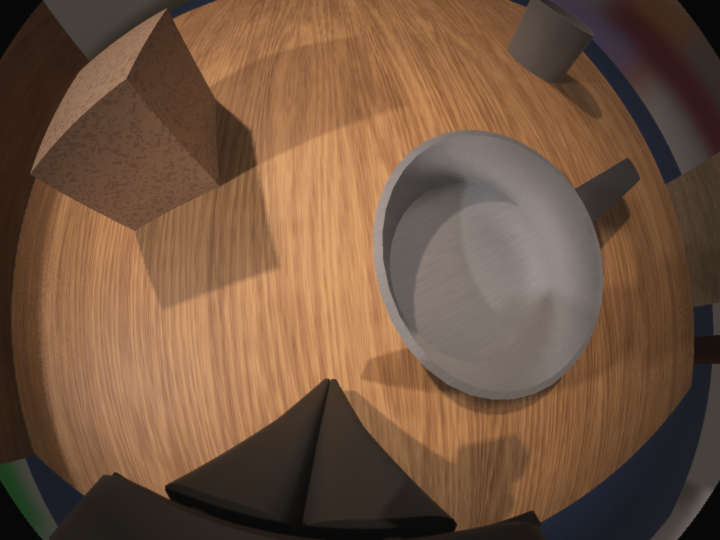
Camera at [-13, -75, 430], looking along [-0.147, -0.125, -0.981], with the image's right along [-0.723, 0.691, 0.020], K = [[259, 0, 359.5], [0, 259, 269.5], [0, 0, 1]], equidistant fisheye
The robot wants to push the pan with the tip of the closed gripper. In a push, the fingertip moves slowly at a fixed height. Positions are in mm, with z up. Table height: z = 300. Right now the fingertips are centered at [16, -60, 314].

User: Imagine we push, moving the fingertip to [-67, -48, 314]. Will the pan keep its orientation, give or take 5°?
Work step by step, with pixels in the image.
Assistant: The push goes from [330, 386] to [473, 280].
In the image, it goes mostly right.
The center of mass is at [506, 253].
The push's line passes through the center of mass.
Pushing right, through the center of mass, slides it with almost no turn.
Answer: Yes
